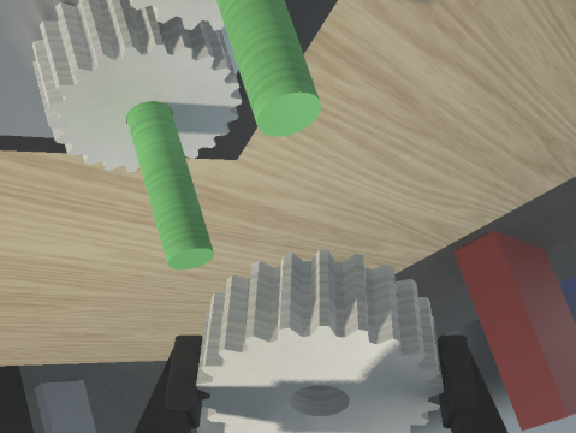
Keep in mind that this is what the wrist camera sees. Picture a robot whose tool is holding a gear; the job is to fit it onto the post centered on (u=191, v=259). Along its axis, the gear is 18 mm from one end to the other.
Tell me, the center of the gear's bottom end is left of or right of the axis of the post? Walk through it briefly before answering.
Leading end at [319, 331], post at [191, 259]
Gap along the axis ≈ 30.3 mm
Pushed straight on, it lands at [279, 207]
Its miss has a component of 99.4 px right
Scale that way ≈ 4.26 px/mm
Offset = 99.4 / 4.26 = 23.3 mm
Answer: Right
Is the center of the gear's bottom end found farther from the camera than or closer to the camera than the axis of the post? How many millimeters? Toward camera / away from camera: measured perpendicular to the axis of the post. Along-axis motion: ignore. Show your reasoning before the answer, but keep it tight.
Leading end at [319, 331], post at [191, 259]
Gap along the axis ≈ 30.3 mm
Pushed straight on, it lands at [279, 207]
Its miss has a component of 25.6 px closer to the camera
Scale that way ≈ 1.84 px/mm
Offset = 25.6 / 1.84 = 13.9 mm
Answer: Closer, 13.9 mm
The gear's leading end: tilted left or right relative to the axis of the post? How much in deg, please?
Right, 16°
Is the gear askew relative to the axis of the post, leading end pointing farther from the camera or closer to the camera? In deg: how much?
Farther, 24°
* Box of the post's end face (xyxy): [167, 248, 214, 270]
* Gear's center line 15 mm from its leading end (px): [319, 390]
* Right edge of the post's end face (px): [213, 252]
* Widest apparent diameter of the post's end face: 48 px
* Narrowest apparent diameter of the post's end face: 19 px
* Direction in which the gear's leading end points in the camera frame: [0.00, -0.83, 0.56]
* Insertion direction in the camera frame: [-0.30, -0.94, 0.18]
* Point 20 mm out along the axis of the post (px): [213, 334]
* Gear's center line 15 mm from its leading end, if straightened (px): [341, 397]
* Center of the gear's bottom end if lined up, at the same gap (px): [224, 375]
